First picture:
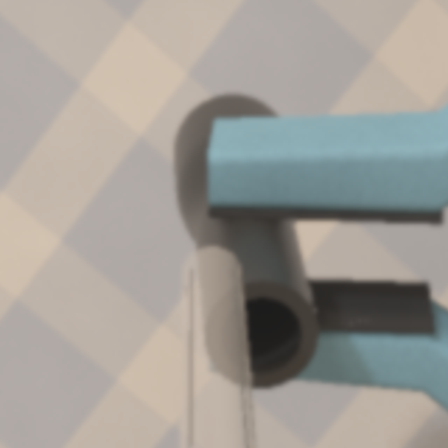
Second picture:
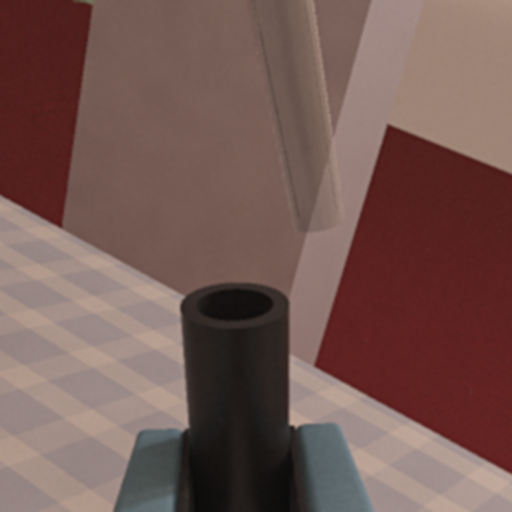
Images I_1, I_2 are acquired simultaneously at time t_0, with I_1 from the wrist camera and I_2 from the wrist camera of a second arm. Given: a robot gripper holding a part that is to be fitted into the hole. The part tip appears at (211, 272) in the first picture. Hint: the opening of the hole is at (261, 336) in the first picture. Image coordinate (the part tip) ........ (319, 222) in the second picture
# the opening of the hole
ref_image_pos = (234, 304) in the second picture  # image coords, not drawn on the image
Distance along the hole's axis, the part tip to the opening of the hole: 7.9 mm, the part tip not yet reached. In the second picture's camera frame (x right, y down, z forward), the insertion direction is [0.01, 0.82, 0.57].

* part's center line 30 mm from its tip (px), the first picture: (218, 436)
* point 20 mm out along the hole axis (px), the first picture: (273, 409)
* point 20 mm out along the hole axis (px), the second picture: (228, 140)
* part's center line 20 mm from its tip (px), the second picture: (289, 55)
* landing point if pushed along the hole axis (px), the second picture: (318, 281)
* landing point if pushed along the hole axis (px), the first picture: (208, 246)
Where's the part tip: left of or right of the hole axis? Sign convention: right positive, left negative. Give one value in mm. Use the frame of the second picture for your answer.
+10.8
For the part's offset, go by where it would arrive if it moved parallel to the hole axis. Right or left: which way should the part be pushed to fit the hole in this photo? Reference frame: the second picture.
It should be pushed to the left.
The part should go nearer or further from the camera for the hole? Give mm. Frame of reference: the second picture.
Nearer, 6.9 mm.
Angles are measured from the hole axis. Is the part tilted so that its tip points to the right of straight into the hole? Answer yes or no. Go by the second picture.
yes
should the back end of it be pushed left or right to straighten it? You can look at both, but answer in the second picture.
right
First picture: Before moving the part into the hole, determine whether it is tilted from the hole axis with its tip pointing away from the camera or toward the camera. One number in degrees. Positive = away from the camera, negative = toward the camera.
-11
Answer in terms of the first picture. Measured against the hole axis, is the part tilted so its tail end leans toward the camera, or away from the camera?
away
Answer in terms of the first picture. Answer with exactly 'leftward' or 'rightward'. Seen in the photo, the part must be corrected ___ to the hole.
rightward
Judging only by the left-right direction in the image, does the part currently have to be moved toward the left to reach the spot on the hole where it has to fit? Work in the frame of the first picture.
No
